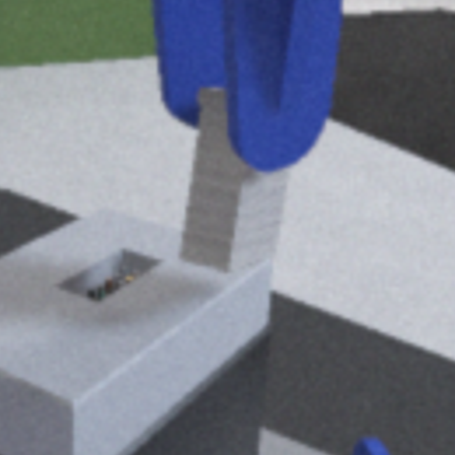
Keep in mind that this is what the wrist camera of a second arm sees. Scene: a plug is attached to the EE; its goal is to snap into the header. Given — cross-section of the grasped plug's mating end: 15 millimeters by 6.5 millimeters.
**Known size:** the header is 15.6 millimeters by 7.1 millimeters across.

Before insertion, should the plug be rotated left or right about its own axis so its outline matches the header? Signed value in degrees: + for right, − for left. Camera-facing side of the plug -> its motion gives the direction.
-3
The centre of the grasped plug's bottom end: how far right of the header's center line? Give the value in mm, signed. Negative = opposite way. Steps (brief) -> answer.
Lower end at (228, 259), header at (110, 273)
Gap along the axis ≈ 5.9 mm
Pushed straight in, it lands at (225, 301)
Its miss has a component of 116.0 px right
Scale that way ≈ 7.7 px/mm
Offset = 116.0 / 7.7 = 15.1 mm
Answer: 15.1
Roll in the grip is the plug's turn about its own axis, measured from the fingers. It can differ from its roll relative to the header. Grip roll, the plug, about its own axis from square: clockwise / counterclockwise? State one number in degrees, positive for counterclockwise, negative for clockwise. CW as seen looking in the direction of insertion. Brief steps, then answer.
Across its lower end, its midline runs from (205, 253) to (253, 265)
Square in the fingers, that would run from (212, 252) to (246, 266)
So it's rolled about 25° counterclockwise
Answer: 25
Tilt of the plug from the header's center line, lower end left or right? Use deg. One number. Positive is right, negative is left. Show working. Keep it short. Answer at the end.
Lower end at (228, 259)
10 mm back along its center line: (241, 180)
If it were straight, that would be at (235, 183)
The difference has a component of 7.3 px right
At about 8.3 px/mm, that's 7.3 / 8.3 = 0.9 mm
Its back end leans asin(0.9 / 10) = 5° that way, so its lower end points left
Answer: -5
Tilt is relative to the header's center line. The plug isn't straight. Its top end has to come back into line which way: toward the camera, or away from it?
toward
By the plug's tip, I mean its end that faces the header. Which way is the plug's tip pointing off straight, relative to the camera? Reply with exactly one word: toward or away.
toward
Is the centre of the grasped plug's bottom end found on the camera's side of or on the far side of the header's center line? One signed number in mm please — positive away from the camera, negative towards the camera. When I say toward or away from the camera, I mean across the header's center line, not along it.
-6.0
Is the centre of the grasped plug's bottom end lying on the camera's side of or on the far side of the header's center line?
Camera's side
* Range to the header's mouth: 12.0 cm
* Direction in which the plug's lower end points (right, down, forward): [-0.13, 0.98, 0.14]
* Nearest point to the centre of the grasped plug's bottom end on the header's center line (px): (112, 232)
